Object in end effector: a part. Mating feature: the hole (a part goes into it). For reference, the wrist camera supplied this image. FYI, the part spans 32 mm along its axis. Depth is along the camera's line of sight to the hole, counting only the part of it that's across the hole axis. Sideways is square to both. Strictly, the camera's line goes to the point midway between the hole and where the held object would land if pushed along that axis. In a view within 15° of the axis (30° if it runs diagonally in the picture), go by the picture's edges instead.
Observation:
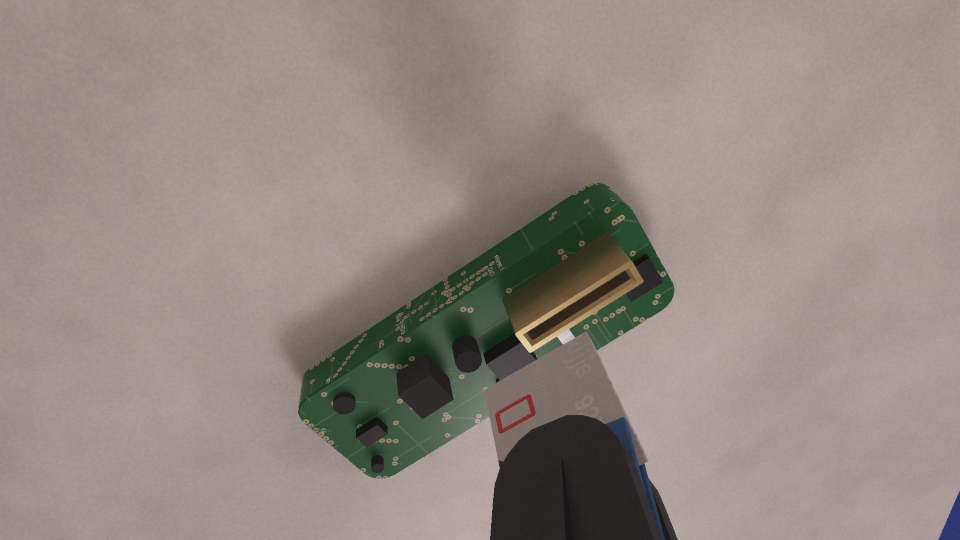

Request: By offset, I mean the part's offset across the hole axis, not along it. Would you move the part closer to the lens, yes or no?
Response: Yes
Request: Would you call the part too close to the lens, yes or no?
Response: No
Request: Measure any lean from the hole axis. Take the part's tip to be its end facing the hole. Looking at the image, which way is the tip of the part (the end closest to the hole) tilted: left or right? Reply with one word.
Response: right
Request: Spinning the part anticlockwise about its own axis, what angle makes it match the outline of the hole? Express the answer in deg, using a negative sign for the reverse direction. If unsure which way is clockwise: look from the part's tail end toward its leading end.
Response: 0
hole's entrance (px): [579, 307]
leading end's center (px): [536, 363]
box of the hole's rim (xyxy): [527, 272, 632, 342]
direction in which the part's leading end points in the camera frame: [-0.13, -0.50, 0.86]
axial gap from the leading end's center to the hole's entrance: 7.3 mm
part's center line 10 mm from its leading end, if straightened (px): [549, 396]
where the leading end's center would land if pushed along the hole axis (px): [527, 342]
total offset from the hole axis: 13.2 mm
